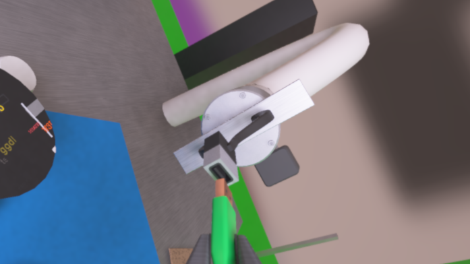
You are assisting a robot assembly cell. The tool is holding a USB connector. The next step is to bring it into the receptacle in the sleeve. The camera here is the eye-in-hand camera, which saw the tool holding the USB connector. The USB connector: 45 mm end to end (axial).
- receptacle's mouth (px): (221,174)
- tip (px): (223,186)
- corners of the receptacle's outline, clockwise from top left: (210,168), (218,164), (231,179), (223,183)
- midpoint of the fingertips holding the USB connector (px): (222,238)
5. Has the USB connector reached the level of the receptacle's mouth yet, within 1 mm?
no
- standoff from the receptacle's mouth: 12 mm
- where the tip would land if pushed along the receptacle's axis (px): (223,172)
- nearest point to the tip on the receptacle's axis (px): (221,188)
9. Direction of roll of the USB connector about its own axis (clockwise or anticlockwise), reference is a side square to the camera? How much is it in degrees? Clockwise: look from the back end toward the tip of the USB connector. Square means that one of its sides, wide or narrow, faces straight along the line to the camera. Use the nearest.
anticlockwise, 19°
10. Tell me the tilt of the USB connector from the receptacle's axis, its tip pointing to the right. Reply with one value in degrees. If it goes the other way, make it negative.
2
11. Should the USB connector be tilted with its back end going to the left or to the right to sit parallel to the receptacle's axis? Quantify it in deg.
right, 2°
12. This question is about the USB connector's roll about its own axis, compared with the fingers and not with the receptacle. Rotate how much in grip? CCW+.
-21°
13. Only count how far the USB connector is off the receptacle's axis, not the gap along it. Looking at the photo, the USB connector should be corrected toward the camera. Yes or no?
No
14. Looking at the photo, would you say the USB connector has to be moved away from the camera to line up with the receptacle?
Yes
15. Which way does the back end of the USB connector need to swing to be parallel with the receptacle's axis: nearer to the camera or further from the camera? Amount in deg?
nearer, 6°
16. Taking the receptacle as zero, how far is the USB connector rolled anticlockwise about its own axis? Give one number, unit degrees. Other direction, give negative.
-13
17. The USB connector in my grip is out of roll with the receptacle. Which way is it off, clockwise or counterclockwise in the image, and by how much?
Clockwise, by 13°.
